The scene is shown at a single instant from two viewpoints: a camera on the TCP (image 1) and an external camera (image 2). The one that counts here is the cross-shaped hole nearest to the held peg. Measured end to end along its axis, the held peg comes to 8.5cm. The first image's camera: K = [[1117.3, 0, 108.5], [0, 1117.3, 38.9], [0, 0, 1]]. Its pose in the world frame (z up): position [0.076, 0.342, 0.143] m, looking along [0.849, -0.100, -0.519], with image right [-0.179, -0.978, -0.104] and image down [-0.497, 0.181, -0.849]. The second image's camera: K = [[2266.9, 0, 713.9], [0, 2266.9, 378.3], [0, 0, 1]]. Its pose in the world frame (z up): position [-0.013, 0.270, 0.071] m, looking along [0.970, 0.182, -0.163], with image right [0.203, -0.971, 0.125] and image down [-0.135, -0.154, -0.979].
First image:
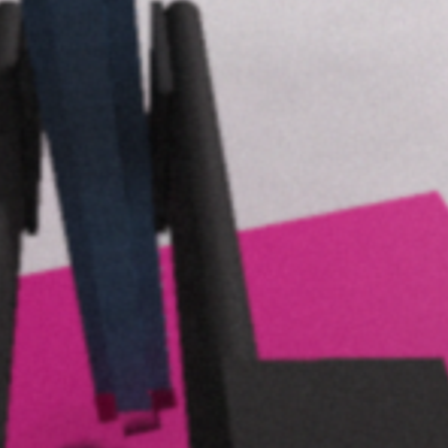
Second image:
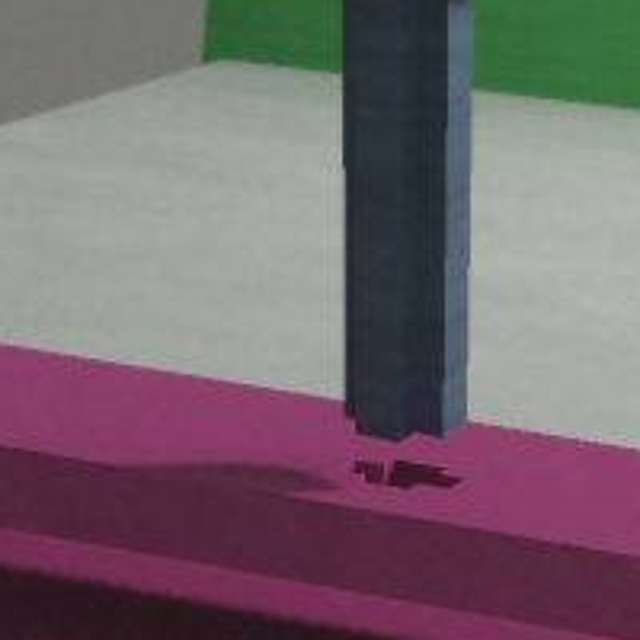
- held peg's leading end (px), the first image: (132, 376)
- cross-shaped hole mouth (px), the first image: (135, 401)
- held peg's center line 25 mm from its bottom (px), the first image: (116, 264)
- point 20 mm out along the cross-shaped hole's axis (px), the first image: (120, 289)
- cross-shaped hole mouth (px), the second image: (400, 474)
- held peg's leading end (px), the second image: (405, 419)
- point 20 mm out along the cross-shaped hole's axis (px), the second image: (424, 252)
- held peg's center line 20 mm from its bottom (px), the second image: (407, 204)
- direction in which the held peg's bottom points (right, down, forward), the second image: [-0.06, 0.93, 0.36]
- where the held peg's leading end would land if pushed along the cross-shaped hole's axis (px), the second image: (399, 474)
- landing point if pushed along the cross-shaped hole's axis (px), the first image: (136, 402)

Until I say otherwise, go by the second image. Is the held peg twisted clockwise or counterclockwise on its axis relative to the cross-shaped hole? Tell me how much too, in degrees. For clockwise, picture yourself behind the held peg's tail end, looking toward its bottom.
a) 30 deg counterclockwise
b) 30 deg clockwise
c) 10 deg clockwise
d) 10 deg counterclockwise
c

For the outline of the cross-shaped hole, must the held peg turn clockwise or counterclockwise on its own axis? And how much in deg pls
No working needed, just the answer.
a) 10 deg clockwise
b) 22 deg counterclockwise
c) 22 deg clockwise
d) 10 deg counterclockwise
d

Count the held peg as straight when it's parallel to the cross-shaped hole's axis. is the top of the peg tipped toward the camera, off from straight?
yes

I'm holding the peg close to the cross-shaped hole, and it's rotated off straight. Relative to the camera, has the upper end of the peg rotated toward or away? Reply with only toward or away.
toward

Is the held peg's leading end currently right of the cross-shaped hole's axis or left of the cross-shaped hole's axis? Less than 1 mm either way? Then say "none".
none
